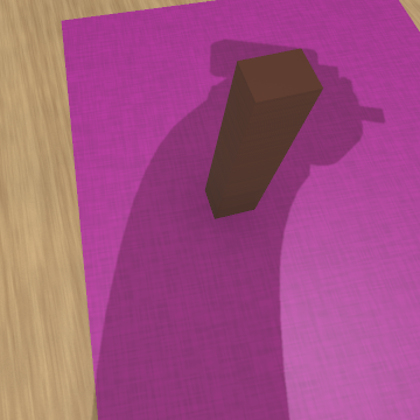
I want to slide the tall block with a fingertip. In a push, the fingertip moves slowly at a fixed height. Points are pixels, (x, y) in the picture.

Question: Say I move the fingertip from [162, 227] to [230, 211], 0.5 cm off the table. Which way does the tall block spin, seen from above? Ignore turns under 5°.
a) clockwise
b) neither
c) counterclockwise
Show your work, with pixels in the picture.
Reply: In the picture, it goes mostly right.
The center of mass is at [248, 153]. Projected to the push's height, it's at [230, 196].
The push's line passes below the center of mass.
Pushing right, below the center of mass, turns it counterclockwise.
Answer: c
